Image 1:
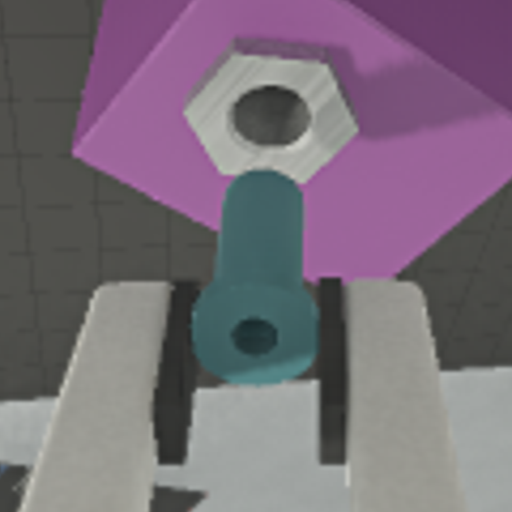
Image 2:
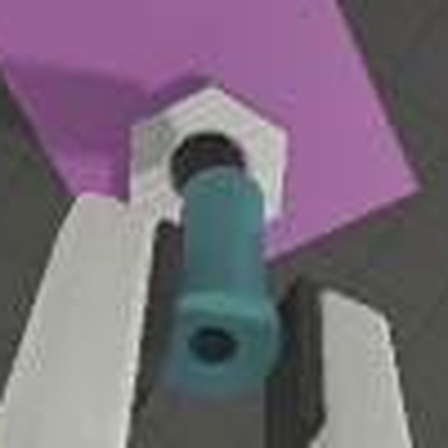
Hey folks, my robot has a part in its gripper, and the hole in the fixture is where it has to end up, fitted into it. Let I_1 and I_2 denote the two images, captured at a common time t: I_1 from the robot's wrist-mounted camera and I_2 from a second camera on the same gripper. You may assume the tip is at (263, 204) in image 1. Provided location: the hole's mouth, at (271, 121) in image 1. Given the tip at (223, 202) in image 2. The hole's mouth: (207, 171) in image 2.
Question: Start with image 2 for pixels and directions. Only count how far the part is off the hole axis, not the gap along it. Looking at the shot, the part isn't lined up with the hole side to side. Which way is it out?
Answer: Right
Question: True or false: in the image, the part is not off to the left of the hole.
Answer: True
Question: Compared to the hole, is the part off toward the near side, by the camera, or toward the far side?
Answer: Toward the near side, 0.8 mm.
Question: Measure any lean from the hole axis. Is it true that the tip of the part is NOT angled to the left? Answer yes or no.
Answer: yes
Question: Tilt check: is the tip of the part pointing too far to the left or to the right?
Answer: right
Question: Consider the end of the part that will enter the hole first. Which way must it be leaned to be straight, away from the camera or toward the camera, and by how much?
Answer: Away from the camera, 10°
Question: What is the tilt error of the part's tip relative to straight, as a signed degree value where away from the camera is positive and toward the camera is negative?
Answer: -10°
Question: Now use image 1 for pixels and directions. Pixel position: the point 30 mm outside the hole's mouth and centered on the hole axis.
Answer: (262, 343)
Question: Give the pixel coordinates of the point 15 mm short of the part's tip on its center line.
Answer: (257, 292)
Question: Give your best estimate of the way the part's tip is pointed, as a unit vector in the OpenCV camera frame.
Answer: [0.02, -0.58, 0.81]
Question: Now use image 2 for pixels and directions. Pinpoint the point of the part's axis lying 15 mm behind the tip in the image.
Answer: (216, 297)
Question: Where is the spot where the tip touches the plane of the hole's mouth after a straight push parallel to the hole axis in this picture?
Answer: (217, 163)
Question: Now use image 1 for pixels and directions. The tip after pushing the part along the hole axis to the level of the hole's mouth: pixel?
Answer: (266, 131)
